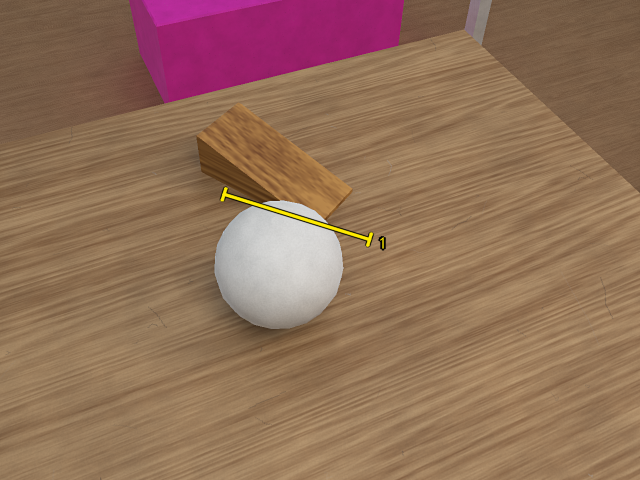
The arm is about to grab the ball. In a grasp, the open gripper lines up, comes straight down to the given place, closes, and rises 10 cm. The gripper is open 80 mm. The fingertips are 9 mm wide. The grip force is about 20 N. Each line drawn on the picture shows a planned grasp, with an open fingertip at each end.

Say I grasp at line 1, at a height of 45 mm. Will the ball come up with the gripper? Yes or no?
No
